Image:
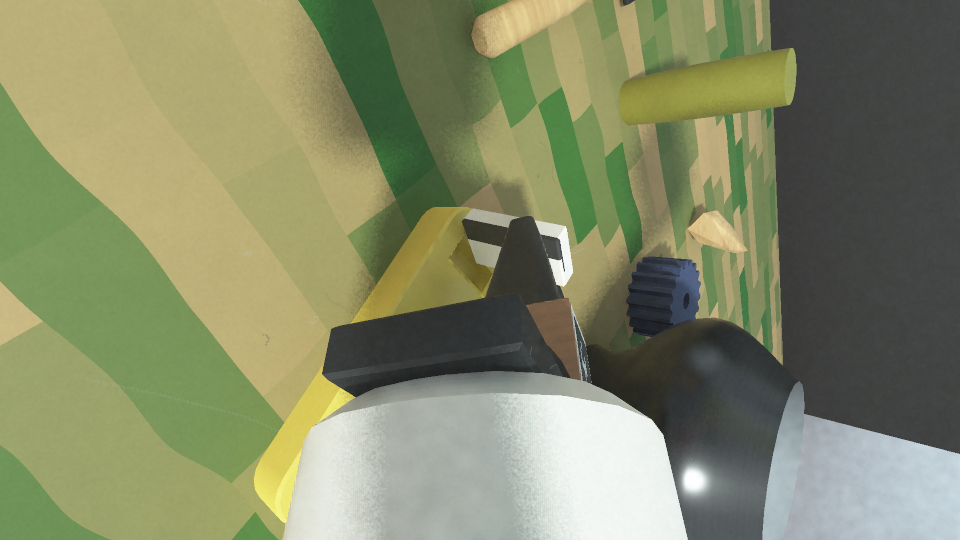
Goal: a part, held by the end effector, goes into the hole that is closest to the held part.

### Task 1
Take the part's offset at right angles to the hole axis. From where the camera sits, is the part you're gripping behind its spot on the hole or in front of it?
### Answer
In front
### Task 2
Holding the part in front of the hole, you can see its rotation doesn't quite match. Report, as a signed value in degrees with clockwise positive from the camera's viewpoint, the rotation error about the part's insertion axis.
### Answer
+11 degrees
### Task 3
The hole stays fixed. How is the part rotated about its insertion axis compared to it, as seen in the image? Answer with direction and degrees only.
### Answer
clockwise 11 degrees
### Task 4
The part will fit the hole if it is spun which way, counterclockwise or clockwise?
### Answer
counterclockwise
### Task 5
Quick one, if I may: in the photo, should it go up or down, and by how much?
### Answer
Down, 8.9 mm
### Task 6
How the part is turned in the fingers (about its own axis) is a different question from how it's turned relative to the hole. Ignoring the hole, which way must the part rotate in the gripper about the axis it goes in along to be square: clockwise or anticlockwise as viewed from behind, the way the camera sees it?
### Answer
anticlockwise
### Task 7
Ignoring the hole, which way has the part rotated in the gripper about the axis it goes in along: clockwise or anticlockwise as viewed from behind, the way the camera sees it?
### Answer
clockwise
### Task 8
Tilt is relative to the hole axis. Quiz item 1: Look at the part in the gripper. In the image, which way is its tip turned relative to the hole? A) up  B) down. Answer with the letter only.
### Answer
A
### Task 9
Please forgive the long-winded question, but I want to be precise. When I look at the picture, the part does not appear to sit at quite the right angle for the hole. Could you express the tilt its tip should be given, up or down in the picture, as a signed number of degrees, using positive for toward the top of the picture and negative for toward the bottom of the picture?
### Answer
-7°
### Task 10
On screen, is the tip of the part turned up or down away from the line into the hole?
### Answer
up
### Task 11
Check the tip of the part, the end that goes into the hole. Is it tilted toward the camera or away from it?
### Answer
Toward the camera
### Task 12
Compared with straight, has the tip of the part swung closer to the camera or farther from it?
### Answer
closer
